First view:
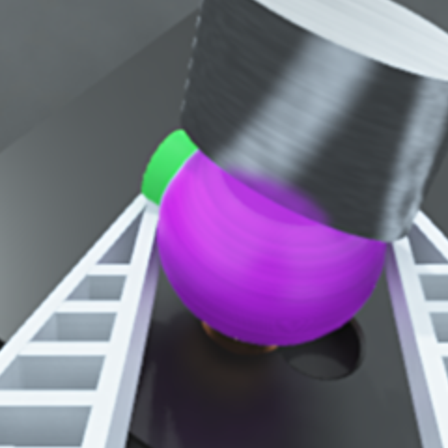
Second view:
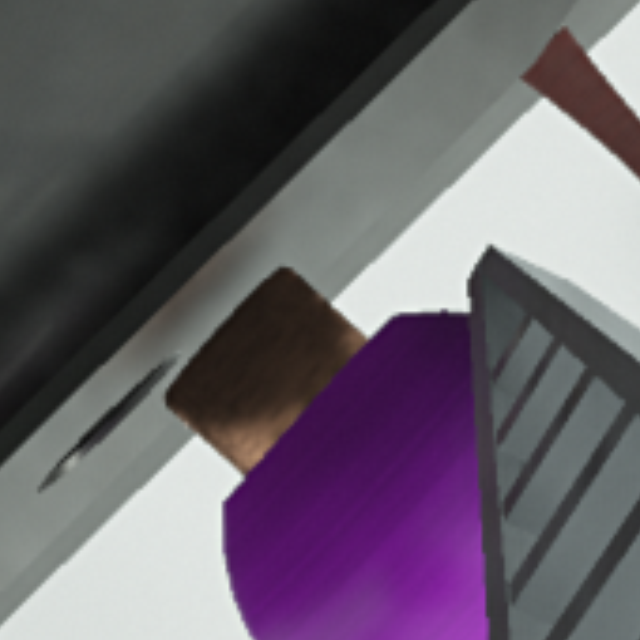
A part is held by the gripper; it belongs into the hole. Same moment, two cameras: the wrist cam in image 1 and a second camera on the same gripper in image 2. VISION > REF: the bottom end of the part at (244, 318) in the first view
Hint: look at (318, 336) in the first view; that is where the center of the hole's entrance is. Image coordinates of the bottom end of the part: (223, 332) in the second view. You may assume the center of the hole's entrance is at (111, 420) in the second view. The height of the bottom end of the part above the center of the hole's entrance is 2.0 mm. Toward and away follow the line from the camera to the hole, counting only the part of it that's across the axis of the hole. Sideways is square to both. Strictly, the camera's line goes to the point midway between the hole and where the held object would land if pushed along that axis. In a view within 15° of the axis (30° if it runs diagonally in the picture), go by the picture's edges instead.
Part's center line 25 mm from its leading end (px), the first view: (272, 229)
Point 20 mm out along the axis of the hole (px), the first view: (352, 272)
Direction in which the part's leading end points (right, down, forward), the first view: [-0.18, 0.71, 0.68]
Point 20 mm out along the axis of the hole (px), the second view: (262, 571)
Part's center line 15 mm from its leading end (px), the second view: (348, 444)
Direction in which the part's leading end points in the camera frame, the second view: [-0.74, -0.67, 0.00]
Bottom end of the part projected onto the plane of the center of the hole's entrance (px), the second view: (207, 315)
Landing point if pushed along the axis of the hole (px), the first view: (241, 324)
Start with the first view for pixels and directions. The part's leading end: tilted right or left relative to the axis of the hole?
Right
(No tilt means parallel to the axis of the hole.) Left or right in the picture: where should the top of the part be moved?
Right
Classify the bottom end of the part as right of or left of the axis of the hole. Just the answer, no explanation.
Left
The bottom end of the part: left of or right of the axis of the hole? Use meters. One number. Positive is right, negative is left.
-0.0140
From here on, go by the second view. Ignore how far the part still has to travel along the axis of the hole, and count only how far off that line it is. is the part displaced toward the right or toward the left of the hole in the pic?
toward the right
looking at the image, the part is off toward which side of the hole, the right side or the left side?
the right side
